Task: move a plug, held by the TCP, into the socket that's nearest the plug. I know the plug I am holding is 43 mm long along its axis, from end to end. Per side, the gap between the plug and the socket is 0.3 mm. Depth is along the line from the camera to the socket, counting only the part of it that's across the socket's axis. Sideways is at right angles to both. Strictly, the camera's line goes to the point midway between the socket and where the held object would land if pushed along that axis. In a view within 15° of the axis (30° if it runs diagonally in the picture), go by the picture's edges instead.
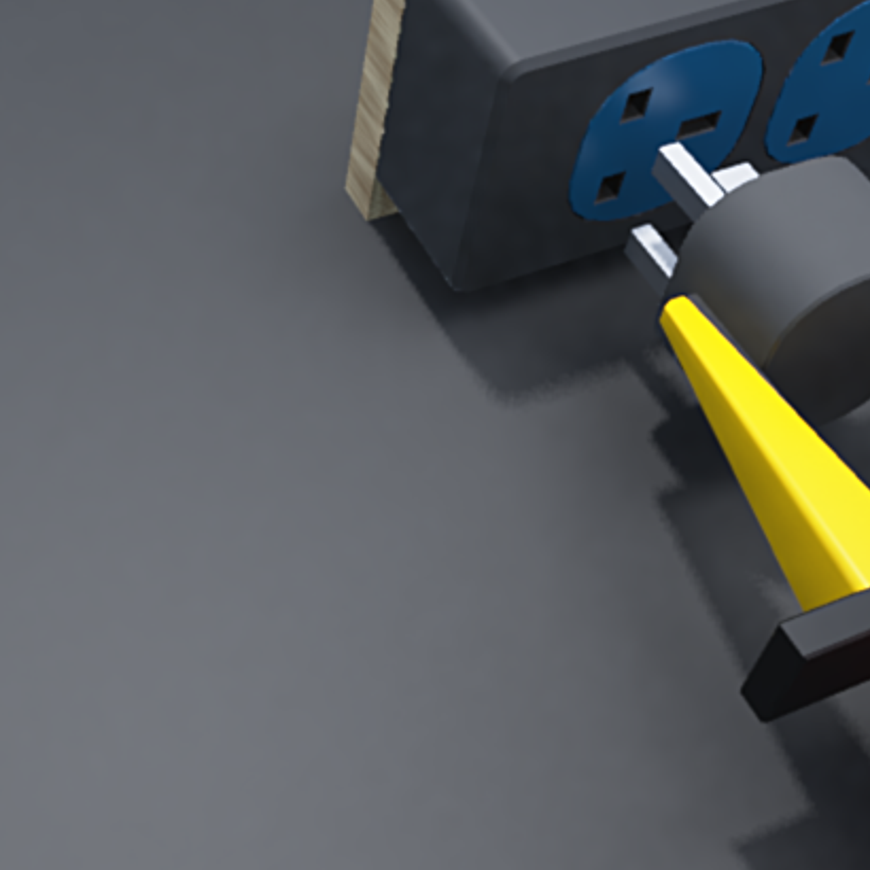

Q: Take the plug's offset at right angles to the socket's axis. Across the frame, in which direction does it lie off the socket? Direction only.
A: left
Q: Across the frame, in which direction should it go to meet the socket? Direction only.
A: right
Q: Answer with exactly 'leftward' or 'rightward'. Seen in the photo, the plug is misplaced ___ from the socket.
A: leftward
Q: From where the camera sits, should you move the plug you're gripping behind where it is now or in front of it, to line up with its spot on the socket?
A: In front
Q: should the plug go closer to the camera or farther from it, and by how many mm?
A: closer to the camera, 3.5 mm
